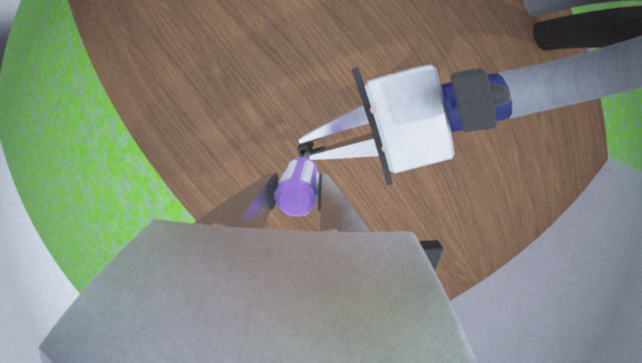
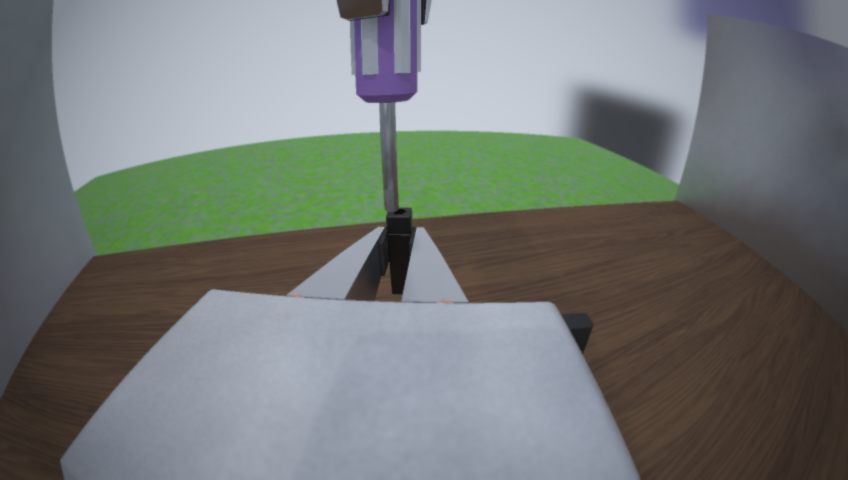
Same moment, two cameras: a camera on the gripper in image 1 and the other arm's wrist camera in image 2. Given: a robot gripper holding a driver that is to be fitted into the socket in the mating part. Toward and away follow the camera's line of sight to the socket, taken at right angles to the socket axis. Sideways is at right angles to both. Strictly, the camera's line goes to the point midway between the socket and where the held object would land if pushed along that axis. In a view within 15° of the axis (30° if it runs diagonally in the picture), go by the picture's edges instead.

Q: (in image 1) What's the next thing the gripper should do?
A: Move the driver 3.7 mm to the left. Then push it straight in.
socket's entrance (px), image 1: [303, 152]
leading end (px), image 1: [307, 154]
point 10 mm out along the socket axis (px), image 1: [302, 155]
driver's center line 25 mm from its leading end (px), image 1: [304, 162]
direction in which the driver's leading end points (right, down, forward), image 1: [0.02, -0.37, 0.93]
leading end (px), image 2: [391, 209]
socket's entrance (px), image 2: [399, 211]
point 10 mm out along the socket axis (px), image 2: [398, 188]
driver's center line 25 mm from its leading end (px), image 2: [388, 149]
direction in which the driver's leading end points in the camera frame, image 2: [0.00, 0.85, 0.53]
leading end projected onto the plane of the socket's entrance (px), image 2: [391, 214]
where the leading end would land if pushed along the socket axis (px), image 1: [307, 153]
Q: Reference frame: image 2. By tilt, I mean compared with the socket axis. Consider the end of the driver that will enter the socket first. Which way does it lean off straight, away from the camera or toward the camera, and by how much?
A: Away from the camera, 2°
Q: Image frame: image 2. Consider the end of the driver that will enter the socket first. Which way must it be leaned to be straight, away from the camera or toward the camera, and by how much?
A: Toward the camera, 2°
